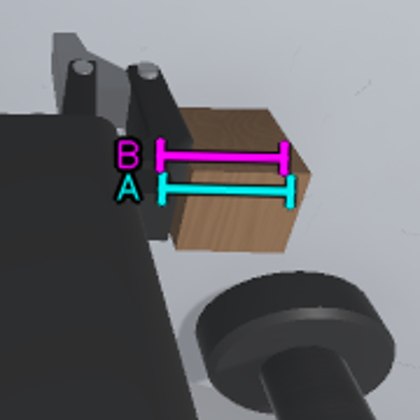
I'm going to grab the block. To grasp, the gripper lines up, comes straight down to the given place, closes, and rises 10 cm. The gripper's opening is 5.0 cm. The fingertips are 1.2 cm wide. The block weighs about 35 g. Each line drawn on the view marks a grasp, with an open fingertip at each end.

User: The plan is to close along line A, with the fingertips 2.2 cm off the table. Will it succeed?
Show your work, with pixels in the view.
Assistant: Open fingertips: (162, 188) and (290, 191)
Way in: clear.
The fingers overlap it by 1.1 cm from their tips.
Width at the pads: 4.1 cm
Once gripped, the pads press on it head-on.
Weight: about 35 g
Center of mass: (223, 177), 0.1 cm horizontally from the middle of where it's gripped
The pads can hold that.
Answer: Yes
